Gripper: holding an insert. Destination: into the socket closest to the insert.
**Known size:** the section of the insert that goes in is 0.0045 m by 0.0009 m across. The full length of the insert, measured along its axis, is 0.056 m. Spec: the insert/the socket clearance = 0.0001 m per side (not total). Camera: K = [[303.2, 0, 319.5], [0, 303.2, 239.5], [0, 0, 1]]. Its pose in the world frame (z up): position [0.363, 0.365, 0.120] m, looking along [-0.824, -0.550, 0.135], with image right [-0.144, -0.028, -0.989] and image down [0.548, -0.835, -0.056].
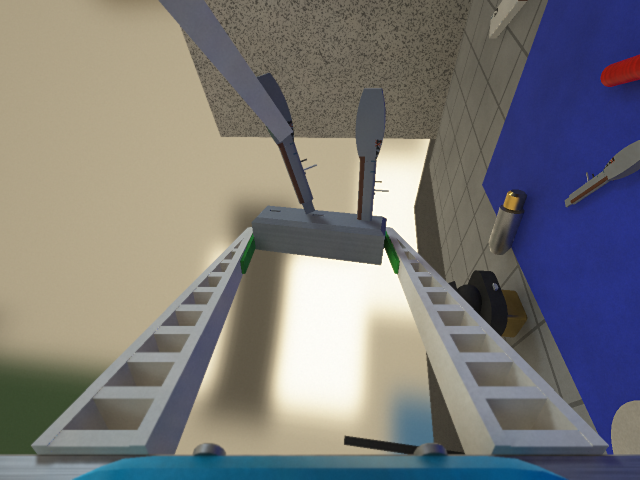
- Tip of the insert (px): (310, 212)
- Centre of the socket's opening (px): (318, 214)
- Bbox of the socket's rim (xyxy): [312, 213, 323, 216]
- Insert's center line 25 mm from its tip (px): (291, 160)
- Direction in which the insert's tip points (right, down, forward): [0.28, 0.79, 0.54]
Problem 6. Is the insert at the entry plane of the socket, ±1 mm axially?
Yes
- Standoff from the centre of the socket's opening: 0.8 mm
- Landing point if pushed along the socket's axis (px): (310, 213)
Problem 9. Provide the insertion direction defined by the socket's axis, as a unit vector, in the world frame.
[0.06, -1.00, 0.01]
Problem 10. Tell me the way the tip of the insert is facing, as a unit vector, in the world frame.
[-0.05, -0.97, -0.25]
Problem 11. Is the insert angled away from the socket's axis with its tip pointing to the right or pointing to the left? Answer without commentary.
Right
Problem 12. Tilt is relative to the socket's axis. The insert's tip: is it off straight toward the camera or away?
Away, by 3°.
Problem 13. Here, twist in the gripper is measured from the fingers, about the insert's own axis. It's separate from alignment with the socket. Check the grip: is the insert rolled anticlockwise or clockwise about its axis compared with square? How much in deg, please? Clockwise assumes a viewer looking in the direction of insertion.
Hard to tell from this view: somewhere between 11° clockwise and 36° anticlockwise. A closer look or another angle would help.
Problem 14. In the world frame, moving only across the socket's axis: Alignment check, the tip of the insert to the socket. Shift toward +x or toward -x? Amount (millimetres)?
0.8 mm +x
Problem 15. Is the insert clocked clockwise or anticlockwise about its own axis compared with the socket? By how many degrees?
Hard to tell from this view: somewhere between 5° anticlockwise and 51° anticlockwise. I'd look again from closer, or from another side.
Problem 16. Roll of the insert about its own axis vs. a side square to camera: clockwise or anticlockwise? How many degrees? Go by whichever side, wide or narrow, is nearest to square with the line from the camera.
Can't tell exactly from this view: probably between 29° clockwise and 18° anticlockwise. A closer look or another angle would help.
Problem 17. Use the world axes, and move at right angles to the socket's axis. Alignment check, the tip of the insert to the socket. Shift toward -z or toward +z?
-z
